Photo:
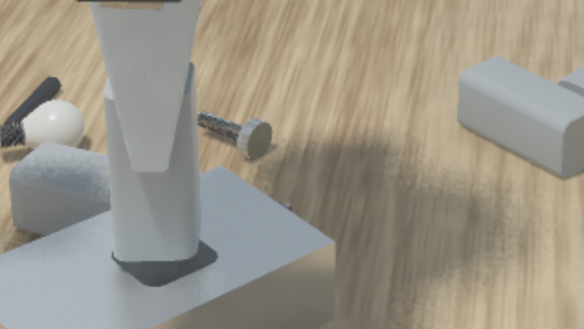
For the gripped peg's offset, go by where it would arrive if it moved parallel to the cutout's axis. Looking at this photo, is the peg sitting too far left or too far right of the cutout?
It's sitting too far left.

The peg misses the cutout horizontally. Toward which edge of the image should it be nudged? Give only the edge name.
right

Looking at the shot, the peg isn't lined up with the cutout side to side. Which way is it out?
Left

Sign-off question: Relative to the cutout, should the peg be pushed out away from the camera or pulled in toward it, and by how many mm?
In toward the camera, 4 mm

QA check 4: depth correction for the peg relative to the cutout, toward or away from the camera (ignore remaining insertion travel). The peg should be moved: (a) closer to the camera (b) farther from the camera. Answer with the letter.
a

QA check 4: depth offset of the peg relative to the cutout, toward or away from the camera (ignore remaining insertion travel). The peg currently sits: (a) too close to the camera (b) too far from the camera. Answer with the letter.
b
